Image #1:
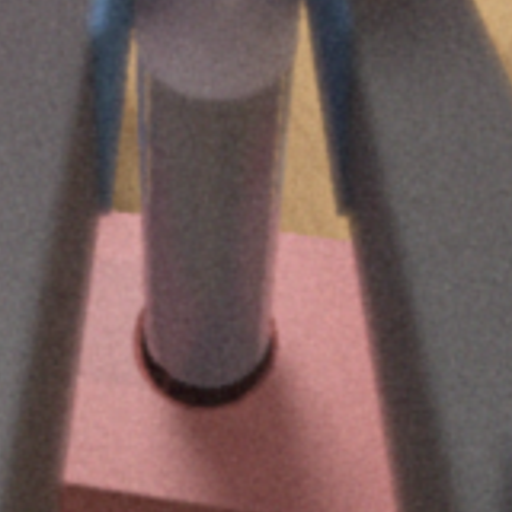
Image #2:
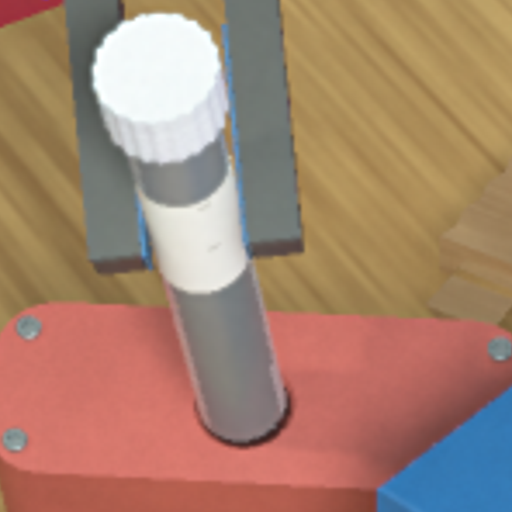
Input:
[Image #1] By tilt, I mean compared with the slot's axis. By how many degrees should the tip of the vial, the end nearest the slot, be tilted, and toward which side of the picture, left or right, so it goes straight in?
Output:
4° to the right

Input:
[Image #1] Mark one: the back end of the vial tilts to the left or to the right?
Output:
right

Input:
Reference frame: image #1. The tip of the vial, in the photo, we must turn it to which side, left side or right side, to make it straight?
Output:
right
